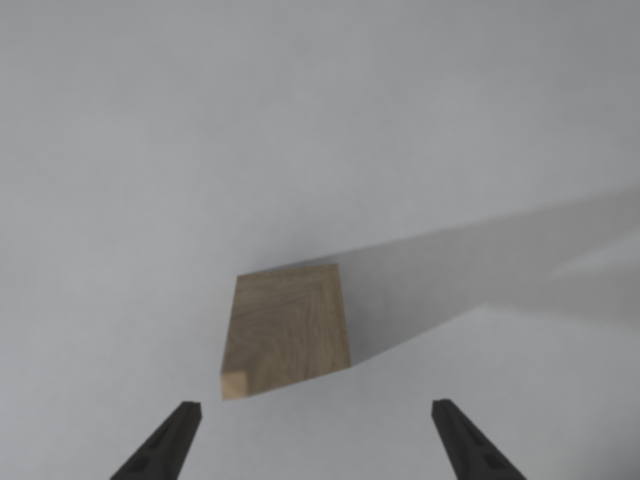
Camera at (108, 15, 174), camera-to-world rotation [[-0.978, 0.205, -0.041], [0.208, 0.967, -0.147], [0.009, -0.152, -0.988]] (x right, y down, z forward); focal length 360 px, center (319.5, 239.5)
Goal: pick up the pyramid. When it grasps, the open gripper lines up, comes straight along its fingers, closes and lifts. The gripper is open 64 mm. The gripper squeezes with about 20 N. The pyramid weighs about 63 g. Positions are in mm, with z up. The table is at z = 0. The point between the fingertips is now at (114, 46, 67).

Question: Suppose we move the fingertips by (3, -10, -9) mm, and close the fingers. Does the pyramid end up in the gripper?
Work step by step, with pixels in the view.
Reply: Open fingertips: (196, 366) and (403, 365)
Their height above the table: 57 mm
Way in: clear.
The fingers overlap it by 13 mm from their tips.
Width at the pads: 28 mm
Once gripped, the pads press on it about 15° from head-on.
Weight: about 63 g
Center of mass: (288, 326)
The pads can hold that.
Answer: Yes

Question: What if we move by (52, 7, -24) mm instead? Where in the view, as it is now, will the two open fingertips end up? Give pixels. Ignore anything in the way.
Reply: (73, 443) and (265, 441)
